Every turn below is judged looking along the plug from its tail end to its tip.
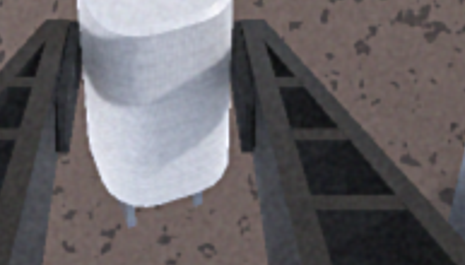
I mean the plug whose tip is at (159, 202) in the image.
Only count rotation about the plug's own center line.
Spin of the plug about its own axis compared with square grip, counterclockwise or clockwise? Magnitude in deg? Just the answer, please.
counterclockwise, 20°
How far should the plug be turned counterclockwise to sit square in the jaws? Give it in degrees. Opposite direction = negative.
-20
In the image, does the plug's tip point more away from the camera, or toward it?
away
